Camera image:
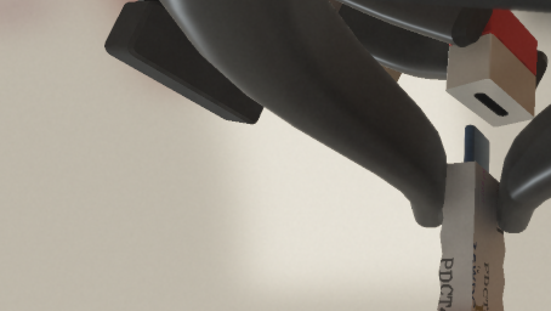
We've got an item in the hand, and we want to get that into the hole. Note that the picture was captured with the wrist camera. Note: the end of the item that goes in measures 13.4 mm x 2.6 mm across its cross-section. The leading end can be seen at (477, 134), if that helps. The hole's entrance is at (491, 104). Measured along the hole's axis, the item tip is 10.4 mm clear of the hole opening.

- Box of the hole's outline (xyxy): [472, 92, 509, 116]
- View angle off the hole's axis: 63.1°
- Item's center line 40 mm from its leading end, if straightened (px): (467, 294)
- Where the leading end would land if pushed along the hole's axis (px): (480, 95)
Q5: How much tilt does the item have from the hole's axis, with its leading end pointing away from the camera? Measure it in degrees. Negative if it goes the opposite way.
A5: -3.7
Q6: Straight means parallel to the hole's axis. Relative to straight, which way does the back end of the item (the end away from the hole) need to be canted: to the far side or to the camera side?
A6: Camera side
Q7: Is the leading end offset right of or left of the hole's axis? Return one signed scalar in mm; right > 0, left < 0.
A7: -3.1
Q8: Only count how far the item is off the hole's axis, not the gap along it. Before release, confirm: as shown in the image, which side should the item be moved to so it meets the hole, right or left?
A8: Right
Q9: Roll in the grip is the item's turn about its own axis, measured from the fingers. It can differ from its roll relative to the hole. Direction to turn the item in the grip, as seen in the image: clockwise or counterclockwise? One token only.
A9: clockwise
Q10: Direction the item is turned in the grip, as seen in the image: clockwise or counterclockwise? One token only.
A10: counterclockwise
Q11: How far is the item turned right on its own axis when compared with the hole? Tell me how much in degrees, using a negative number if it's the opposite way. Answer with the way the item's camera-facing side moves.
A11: 13.4
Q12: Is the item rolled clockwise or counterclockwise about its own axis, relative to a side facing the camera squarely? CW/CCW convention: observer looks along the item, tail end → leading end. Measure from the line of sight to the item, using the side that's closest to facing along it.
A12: Counterclockwise
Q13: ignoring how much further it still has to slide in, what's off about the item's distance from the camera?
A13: it's too close
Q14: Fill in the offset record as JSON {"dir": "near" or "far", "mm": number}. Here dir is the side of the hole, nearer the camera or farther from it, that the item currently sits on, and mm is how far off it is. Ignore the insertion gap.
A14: {"dir": "near", "mm": 4.6}
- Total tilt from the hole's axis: 4.2°
